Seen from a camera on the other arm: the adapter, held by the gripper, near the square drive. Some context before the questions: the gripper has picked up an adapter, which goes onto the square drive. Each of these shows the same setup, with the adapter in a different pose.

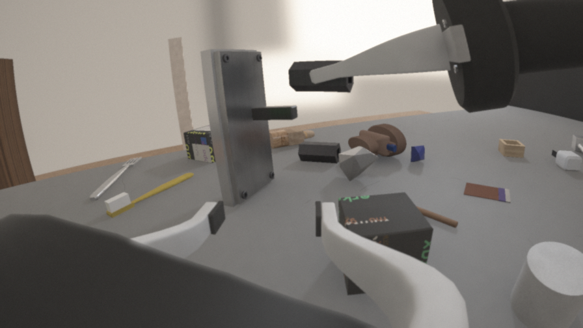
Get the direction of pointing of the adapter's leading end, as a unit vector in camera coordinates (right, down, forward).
[-0.89, -0.12, 0.44]
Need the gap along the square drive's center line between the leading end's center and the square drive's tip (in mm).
0.6 mm

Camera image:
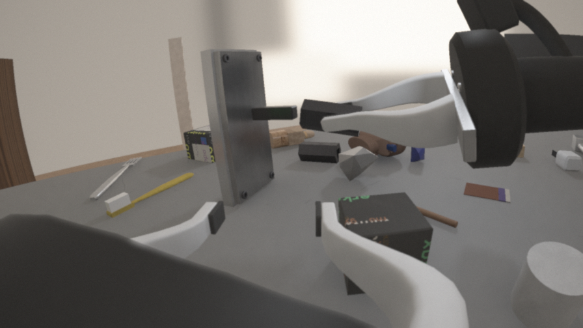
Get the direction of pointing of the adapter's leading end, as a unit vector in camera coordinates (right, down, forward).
[-0.96, -0.16, 0.22]
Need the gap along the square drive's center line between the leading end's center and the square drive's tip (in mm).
6.6 mm

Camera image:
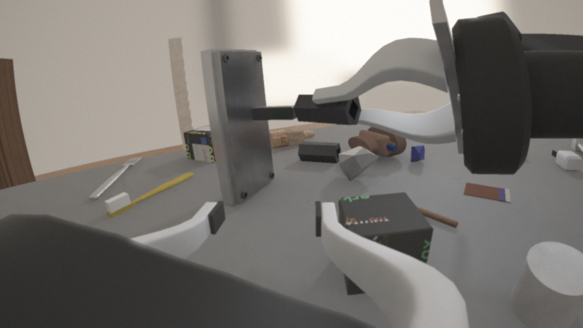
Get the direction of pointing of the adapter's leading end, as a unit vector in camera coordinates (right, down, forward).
[-0.75, -0.15, 0.64]
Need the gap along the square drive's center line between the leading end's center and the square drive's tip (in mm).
6.1 mm

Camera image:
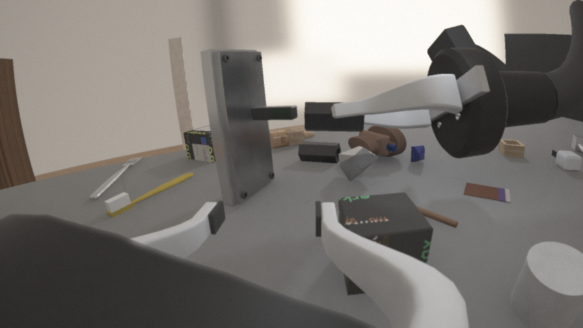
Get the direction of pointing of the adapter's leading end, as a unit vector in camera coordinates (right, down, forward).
[-0.99, -0.02, 0.12]
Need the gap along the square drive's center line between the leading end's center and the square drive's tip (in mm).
7.6 mm
